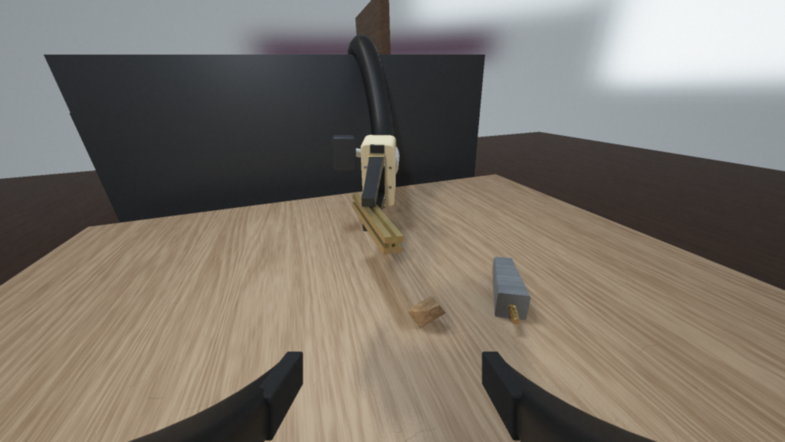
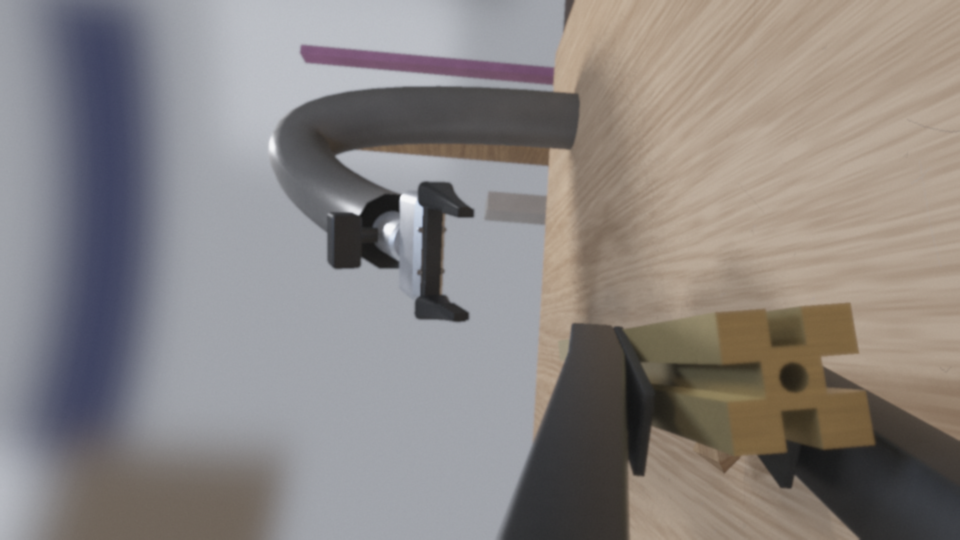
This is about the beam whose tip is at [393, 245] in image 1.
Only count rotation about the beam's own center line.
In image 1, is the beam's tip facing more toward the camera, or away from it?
Toward

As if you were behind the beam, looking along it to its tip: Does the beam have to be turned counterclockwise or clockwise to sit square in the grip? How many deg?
Clockwise, 8.2 degrees

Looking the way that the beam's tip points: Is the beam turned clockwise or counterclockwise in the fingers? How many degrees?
Counterclockwise, 8.2 degrees

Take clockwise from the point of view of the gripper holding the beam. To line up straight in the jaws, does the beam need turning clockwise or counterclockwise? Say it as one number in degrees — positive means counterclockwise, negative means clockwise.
-8.2
